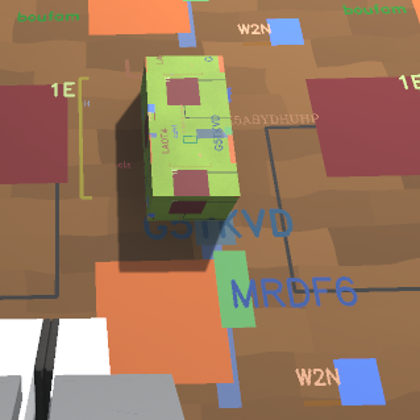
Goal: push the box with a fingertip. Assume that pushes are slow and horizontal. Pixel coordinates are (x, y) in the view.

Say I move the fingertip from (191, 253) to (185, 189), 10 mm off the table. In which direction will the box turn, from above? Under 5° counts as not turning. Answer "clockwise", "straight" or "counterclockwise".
straight
